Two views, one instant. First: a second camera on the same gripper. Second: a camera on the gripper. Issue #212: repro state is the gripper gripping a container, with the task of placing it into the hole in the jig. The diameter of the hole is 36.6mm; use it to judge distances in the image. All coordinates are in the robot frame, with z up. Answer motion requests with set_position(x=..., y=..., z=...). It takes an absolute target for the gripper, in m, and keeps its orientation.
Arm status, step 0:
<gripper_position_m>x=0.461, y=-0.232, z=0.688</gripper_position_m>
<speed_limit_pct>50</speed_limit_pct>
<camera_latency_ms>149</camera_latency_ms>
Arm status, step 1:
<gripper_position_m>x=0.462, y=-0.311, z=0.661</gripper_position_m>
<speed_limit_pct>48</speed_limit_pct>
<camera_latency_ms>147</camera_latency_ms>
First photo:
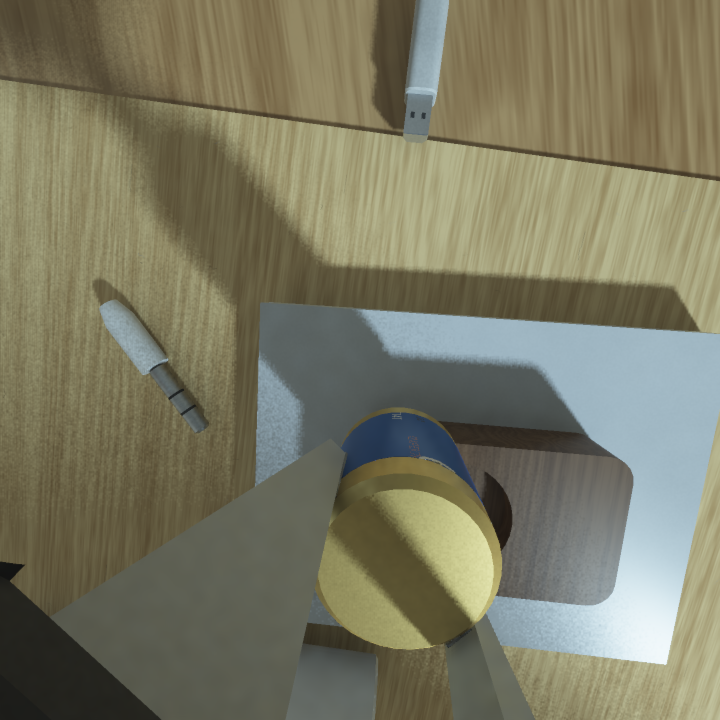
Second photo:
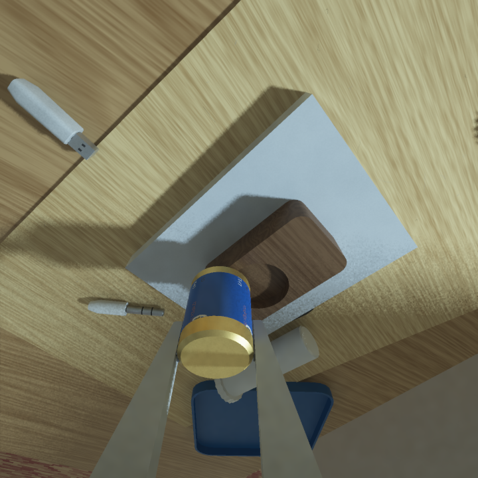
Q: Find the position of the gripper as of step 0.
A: x=0.461, y=-0.232, z=0.688
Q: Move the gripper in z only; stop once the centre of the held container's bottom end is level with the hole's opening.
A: set_position(x=0.462, y=-0.311, z=0.661)
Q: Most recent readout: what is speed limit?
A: 48%
